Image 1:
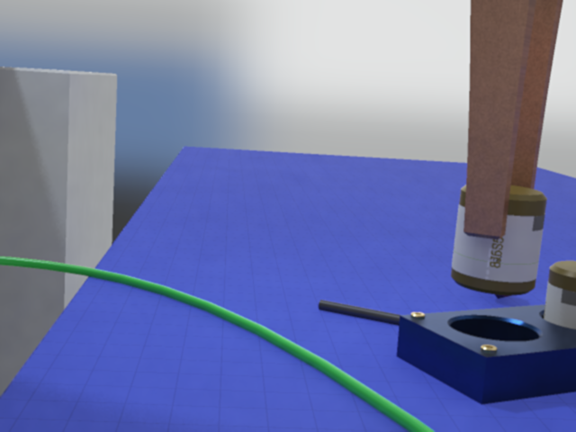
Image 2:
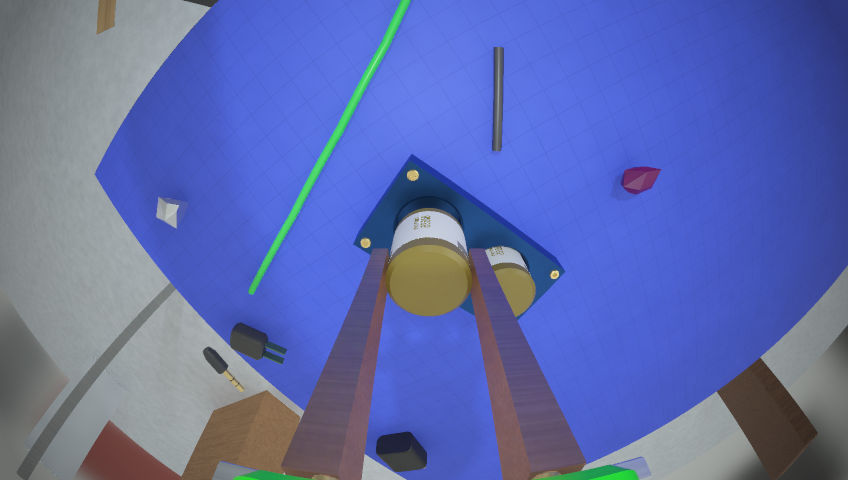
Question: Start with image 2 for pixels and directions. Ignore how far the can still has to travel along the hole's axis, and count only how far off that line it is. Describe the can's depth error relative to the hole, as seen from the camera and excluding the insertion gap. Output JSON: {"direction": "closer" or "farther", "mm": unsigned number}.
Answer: {"direction": "closer", "mm": 3.0}

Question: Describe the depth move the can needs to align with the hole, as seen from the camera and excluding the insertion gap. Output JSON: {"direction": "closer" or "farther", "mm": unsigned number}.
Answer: {"direction": "farther", "mm": 3.0}

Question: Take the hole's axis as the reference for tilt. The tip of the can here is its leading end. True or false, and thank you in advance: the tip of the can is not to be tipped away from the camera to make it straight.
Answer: False

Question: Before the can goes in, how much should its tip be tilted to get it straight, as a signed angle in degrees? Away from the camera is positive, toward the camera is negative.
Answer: +2°

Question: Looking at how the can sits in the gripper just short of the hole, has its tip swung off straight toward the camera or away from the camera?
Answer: Its tip has swung 2° toward the camera.
